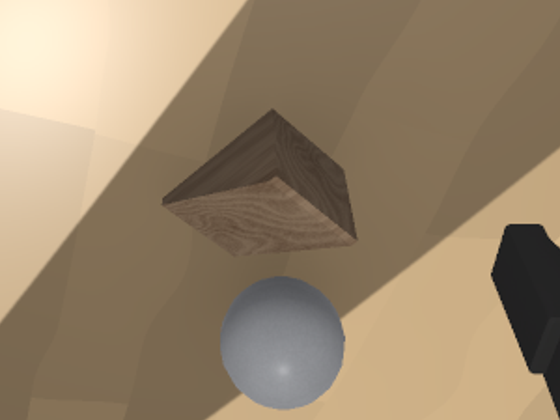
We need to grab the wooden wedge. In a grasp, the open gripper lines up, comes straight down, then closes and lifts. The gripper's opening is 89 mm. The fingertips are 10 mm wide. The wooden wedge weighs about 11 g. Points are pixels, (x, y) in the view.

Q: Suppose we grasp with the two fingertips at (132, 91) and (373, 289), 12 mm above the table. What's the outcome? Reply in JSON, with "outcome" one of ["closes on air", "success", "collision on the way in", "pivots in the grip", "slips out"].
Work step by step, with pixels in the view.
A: Way in: clear.
The fingers overlap it by 10 mm from their tips.
Width at the pads: 27 mm
Once gripped, the pads press on it head-on.
Weight: about 11 g
Center of mass: (267, 195), 0 mm horizontally from the middle of where it's gripped
The pads can hold that.
Answer: {"outcome": "success"}
